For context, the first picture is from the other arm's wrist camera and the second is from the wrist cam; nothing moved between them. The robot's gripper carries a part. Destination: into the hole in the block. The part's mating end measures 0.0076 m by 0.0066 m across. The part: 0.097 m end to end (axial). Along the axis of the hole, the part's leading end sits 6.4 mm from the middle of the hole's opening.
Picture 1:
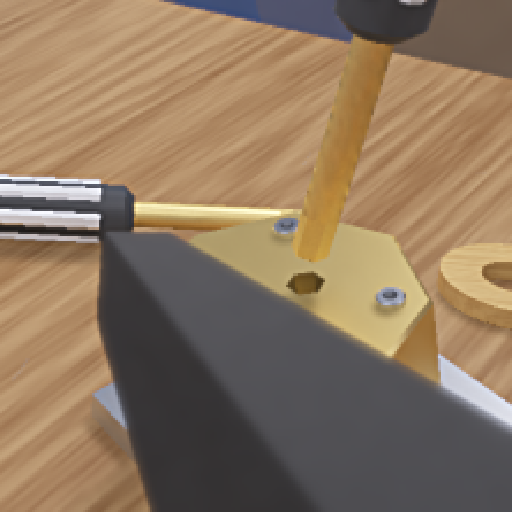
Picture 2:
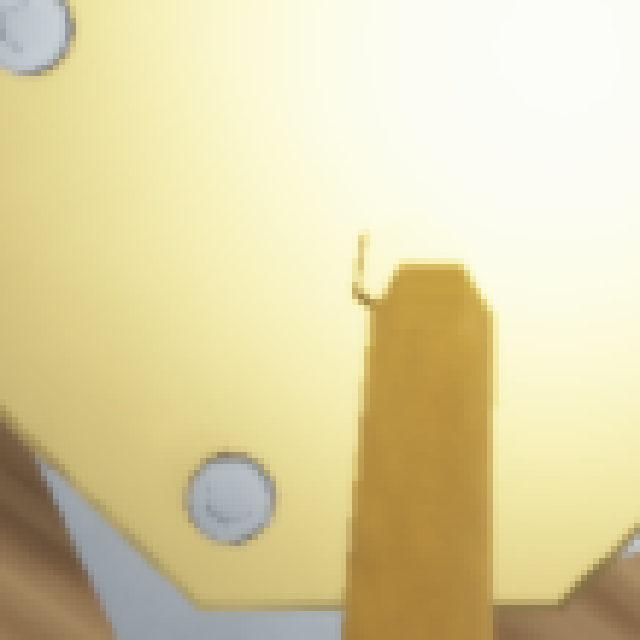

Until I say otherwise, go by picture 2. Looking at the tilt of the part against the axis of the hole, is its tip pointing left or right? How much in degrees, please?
1° left
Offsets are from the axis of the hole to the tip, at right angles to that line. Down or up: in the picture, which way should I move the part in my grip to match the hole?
up
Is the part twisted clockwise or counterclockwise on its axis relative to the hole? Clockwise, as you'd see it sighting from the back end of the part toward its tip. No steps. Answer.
clockwise
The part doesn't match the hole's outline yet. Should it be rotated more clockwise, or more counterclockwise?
It should be rotated more counterclockwise.
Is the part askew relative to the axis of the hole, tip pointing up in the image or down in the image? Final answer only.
up
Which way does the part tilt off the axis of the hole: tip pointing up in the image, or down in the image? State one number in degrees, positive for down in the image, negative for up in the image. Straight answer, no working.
-21
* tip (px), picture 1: x=308, y=253
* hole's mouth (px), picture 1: x=305, y=283
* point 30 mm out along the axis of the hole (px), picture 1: x=287, y=168
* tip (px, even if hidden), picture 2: x=432, y=310
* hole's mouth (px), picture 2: x=411, y=272
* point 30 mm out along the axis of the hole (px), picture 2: x=386, y=309
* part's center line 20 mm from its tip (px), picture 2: x=424, y=468
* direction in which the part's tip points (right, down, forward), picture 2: [0.03, -0.58, 0.81]
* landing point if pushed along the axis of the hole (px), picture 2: x=436, y=302
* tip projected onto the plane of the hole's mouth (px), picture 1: x=312, y=276
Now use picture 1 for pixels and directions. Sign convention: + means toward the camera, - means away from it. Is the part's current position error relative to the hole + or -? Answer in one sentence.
The error is -.
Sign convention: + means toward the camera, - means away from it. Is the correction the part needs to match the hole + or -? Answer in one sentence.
The correction is +.
